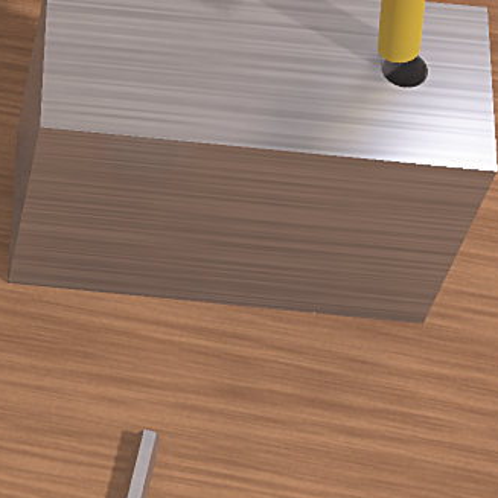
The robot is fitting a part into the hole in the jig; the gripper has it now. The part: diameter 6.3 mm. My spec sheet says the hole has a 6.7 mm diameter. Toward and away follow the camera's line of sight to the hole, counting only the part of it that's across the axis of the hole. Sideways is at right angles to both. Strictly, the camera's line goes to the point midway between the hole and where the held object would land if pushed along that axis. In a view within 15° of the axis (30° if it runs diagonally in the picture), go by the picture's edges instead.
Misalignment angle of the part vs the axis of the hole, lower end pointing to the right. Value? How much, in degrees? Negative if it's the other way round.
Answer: +11

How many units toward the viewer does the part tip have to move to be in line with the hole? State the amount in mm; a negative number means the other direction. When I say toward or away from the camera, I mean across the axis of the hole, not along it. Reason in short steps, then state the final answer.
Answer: Lower end at (398, 47), hole at (404, 69)
Gap along the axis ≈ 2.5 mm
Pushed straight in, it lands at (394, 58)
Its miss has a component of 7.1 px away from the viewer
Scale that way ≈ 5.05 px/mm
Offset = 7.1 / 5.05 = 1.4 mm
So: +1.4

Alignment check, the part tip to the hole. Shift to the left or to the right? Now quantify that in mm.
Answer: Right, 1.9 mm

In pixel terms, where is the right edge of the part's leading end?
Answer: (419, 51)

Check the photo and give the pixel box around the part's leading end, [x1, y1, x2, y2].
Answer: [377, 32, 420, 62]

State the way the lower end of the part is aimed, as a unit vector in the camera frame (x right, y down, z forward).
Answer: [0.15, 0.58, 0.80]

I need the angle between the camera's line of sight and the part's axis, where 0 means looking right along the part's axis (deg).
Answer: 45 degrees
